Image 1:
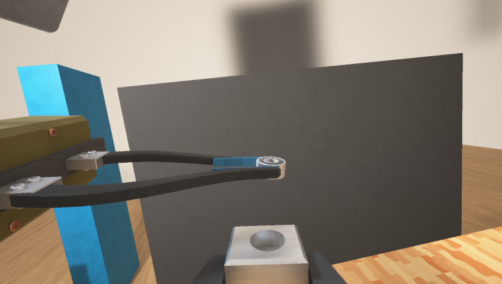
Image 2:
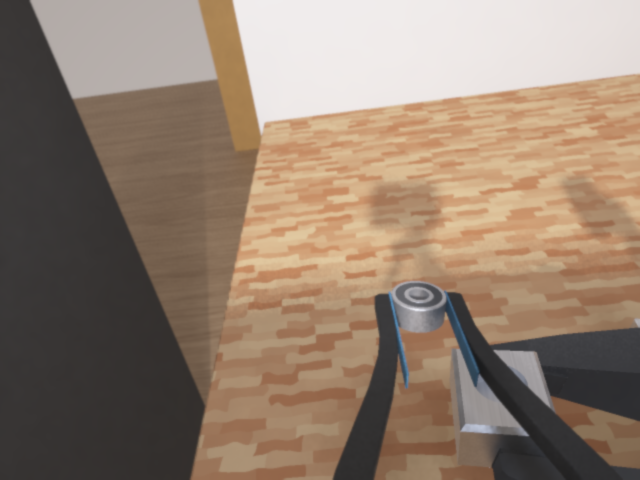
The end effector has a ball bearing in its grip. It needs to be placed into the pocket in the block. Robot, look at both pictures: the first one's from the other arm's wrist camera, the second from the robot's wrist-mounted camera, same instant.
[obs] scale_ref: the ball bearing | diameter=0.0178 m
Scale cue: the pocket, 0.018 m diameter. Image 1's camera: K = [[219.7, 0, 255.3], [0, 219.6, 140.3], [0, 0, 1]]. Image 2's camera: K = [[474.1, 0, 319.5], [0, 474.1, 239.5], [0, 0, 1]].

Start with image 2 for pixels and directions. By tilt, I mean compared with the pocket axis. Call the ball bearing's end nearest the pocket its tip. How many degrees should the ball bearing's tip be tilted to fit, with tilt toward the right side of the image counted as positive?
3°
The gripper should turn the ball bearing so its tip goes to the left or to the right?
So the tip goes to the right.
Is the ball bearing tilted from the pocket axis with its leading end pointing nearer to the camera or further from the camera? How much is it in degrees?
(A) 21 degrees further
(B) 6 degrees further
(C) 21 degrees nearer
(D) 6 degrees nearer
D
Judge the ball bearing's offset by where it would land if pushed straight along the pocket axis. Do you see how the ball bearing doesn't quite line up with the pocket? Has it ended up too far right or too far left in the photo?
It's ended up too far left.
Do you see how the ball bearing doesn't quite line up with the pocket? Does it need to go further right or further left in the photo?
It needs to go further right.
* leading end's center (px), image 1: (270, 173)
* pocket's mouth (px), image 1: (267, 239)
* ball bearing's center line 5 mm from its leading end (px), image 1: (270, 166)
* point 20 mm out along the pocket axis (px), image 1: (265, 202)
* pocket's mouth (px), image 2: (500, 382)
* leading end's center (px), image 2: (417, 316)
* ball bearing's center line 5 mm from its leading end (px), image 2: (418, 303)
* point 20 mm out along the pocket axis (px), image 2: (505, 339)
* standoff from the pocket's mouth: 25.5 mm
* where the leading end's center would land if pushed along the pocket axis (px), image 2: (416, 370)
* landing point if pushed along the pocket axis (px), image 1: (271, 212)
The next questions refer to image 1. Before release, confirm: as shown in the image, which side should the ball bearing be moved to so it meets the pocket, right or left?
Left
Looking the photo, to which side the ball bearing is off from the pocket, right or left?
Right
